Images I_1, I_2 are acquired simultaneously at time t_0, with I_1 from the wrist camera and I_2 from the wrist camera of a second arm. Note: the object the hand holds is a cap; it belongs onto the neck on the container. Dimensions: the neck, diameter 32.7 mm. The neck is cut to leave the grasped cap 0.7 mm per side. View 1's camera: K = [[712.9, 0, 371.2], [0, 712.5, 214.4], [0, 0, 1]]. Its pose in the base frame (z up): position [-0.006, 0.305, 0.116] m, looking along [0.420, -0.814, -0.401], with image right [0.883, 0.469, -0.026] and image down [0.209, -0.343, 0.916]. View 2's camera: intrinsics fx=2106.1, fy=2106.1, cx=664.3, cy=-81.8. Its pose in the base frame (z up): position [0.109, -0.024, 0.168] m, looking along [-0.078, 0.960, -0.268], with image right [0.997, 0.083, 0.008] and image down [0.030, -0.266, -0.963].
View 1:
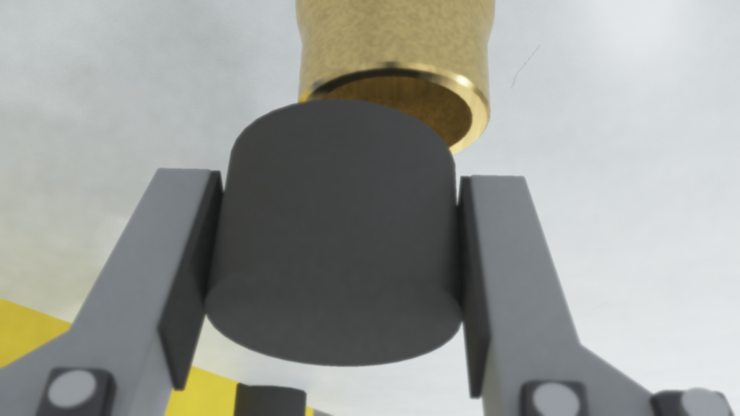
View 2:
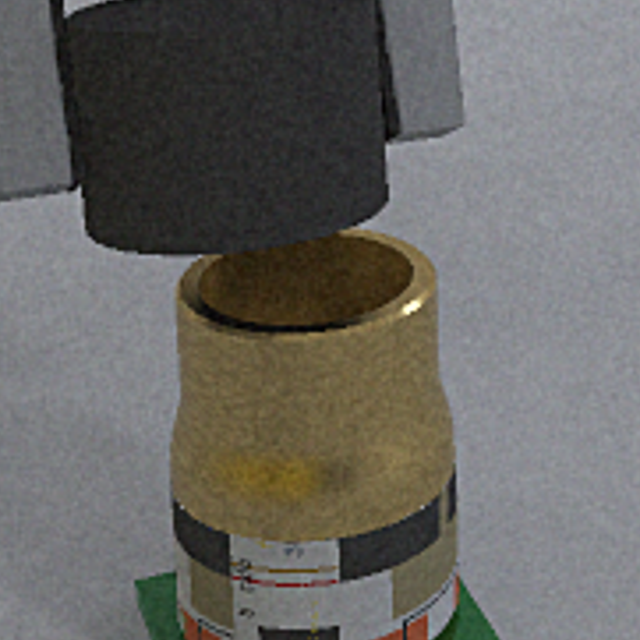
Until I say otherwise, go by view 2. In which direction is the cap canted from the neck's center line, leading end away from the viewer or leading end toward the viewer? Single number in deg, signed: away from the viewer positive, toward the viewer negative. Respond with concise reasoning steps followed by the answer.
If it were straight, the cap would be seen about 67° from end-on
It's seen about 76° from end-on
Its back end leans 76 - 67 = 9° away from the viewer, so its leading end points toward the viewer
Answer: -9
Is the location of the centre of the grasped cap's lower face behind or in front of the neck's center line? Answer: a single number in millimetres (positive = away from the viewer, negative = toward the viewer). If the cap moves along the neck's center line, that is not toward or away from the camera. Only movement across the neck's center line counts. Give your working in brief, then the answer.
View 2: leading end at (239, 213), neck at (306, 277)
View 1: leading end at (343, 173), neck at (393, 122)
Let g be the gap along the axis, d the offset away from view 2's camera, and s the offset to the right in view 2
s ≈ -7.9 mm
In view 2 it looks 8.3 mm out along the axis: 0.91 g + 0.42 d + 0.01 s = 8.3
In view 1 it looks 8.5 mm out along the axis: 0.86 g - 0.5 d + 0.12 s = 8.5
Solving: g = 10.0 mm, d = -1.7 mm
Answer: -1.7
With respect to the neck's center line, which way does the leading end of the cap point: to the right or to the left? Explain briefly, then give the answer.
Leading end at (239, 213)
20 mm back along its center line: (225, 53)
If it were straight, that would be at (231, 60)
The difference has a component of 6.1 px to the left
At about 8.43 px/mm, that's 6.1 / 8.43 = 0.7 mm
Its back end leans asin(0.7 / 20) = 2° that way, so its leading end points to the right
Answer: right
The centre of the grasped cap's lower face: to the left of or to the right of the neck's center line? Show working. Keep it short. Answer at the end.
Leading end at (239, 213), neck at (306, 277)
Gap along the axis ≈ 10.0 mm
Pushed straight on, it lands at (243, 287)
Its miss has a component of 64.1 px to the left
Scale that way ≈ 8.15 px/mm
Offset = 64.1 / 8.15 = 7.9 mm
Answer: left
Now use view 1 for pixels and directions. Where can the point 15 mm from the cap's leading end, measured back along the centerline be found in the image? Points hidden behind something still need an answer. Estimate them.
(338, 253)
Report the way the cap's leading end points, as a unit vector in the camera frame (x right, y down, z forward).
[0.03, -0.84, 0.54]
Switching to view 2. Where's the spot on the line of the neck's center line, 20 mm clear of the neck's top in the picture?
(300, 128)
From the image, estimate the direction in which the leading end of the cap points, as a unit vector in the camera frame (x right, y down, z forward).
[0.06, 0.99, 0.12]
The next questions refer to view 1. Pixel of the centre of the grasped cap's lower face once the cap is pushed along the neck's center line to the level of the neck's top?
(345, 121)
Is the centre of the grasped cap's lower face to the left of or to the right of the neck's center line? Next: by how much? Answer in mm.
8.0 mm left
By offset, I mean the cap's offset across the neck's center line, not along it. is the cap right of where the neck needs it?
no
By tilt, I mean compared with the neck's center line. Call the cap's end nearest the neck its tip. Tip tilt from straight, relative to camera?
9° away from the camera.
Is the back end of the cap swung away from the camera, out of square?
No
